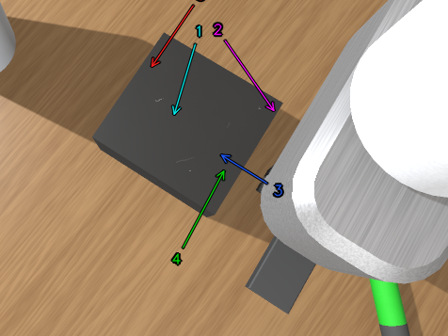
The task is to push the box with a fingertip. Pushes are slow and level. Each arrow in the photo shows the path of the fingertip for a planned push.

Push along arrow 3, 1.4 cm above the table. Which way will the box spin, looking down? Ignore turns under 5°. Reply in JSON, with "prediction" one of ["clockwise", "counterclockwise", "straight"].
{"prediction": "straight"}
